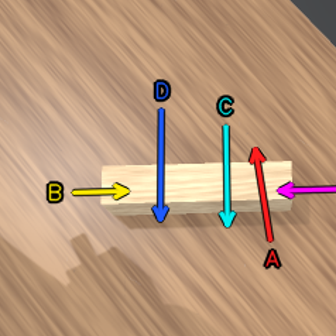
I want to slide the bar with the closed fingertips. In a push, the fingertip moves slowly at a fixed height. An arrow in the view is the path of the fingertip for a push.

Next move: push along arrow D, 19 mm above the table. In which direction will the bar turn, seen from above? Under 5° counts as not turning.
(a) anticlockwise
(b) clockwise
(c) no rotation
a
